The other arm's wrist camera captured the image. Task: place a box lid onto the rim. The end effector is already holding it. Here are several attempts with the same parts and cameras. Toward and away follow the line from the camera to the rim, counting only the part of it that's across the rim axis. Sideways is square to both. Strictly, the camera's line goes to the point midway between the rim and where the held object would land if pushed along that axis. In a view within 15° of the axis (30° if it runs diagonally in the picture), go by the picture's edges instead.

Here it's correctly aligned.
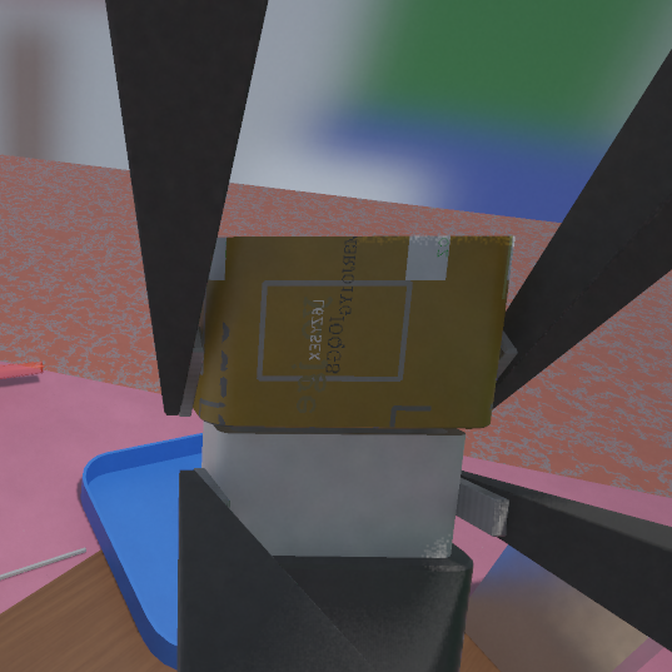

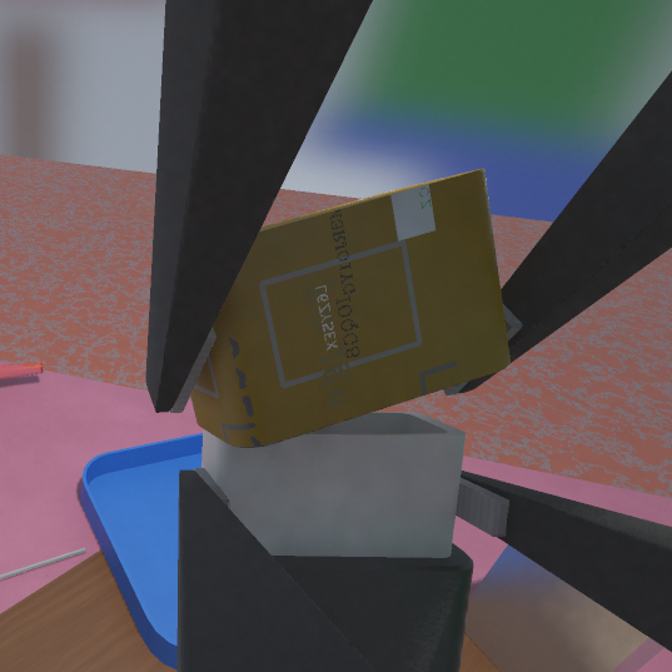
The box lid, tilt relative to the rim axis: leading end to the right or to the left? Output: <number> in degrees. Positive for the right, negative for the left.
14
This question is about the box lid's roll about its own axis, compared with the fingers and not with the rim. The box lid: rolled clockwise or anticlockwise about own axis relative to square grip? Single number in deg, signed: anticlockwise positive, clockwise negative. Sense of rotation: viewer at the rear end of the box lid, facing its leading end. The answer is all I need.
-5
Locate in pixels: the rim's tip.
[325, 421]
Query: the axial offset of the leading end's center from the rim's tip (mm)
6.3 mm

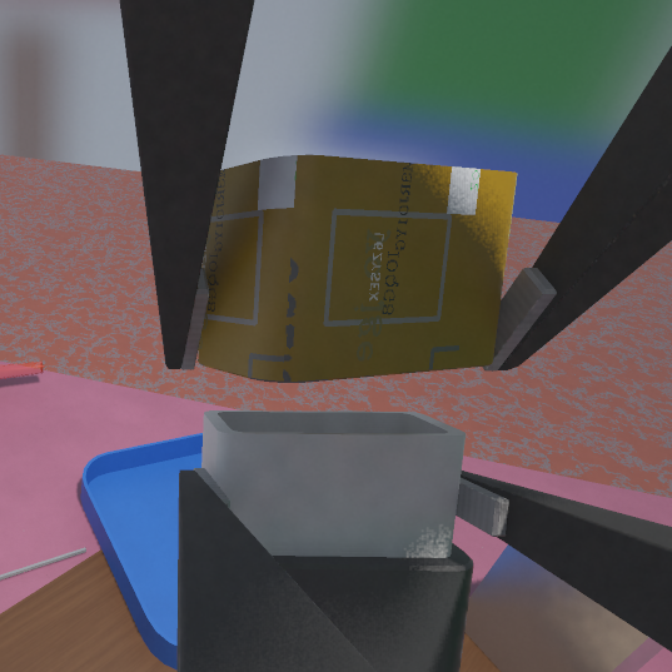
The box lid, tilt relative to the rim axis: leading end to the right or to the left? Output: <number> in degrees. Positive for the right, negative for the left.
0
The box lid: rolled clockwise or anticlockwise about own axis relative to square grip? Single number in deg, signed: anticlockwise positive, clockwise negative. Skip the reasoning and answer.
23
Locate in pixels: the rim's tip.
[325, 421]
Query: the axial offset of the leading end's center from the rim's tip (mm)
11.2 mm
